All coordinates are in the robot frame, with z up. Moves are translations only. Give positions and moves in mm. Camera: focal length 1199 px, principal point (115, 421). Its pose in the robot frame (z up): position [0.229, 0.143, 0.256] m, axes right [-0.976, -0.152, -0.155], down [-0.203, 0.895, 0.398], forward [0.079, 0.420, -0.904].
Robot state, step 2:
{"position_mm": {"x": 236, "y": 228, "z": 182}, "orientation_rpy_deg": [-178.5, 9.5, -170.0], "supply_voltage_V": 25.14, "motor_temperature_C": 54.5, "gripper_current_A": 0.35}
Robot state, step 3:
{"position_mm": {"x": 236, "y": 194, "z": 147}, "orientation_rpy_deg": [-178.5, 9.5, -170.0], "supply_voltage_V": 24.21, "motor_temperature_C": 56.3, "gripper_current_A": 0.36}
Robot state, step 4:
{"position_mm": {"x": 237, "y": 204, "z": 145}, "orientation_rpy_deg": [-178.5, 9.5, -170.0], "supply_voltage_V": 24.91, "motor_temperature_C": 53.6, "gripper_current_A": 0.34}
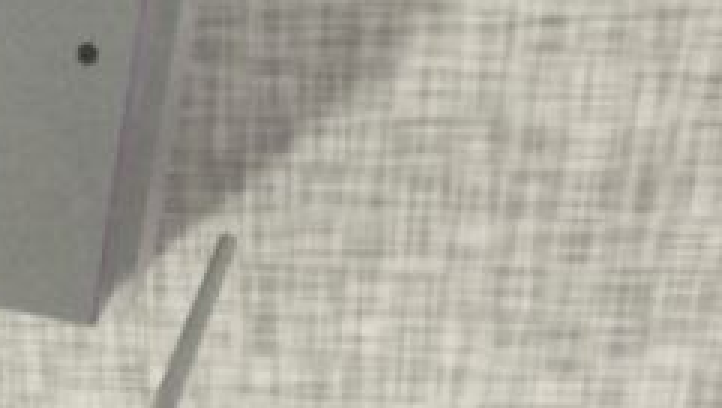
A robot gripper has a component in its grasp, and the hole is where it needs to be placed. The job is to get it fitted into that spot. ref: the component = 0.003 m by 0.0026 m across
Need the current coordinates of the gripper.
{"x": 237, "y": 204, "z": 145}
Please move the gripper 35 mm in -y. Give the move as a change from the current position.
{"x": 0, "y": -35, "z": 0}
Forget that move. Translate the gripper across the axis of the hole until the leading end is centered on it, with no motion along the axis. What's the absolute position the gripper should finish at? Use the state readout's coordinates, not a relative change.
{"x": 265, "y": 183, "z": 145}
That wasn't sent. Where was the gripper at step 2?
{"x": 236, "y": 228, "z": 182}
